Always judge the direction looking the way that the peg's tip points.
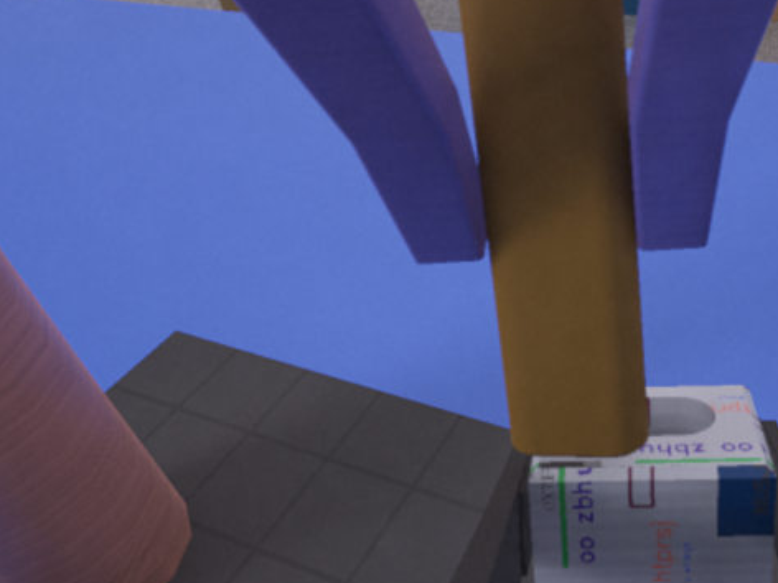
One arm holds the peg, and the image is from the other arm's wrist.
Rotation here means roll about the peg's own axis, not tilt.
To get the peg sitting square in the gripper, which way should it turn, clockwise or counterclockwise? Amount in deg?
7 deg counterclockwise
